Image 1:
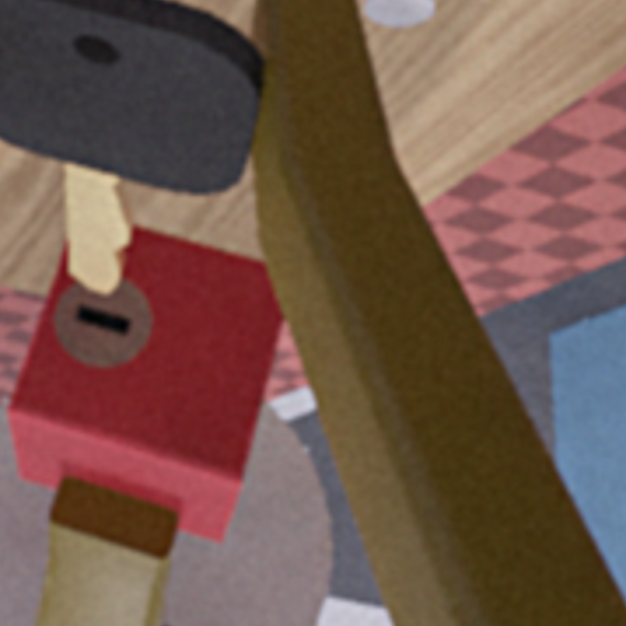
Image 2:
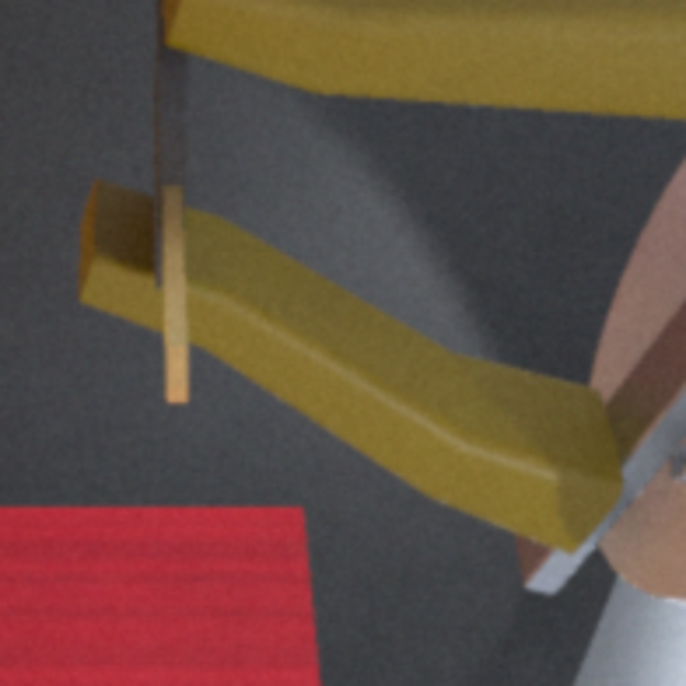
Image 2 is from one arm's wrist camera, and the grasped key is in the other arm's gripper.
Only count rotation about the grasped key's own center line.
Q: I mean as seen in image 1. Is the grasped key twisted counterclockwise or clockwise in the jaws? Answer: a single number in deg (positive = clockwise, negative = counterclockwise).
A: 18

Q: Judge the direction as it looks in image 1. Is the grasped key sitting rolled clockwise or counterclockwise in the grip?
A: Clockwise

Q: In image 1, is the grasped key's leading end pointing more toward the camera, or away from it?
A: Away

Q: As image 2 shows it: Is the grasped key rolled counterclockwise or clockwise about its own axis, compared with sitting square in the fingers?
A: Counterclockwise

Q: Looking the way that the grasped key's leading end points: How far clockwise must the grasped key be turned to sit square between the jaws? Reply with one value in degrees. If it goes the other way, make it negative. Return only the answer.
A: -18
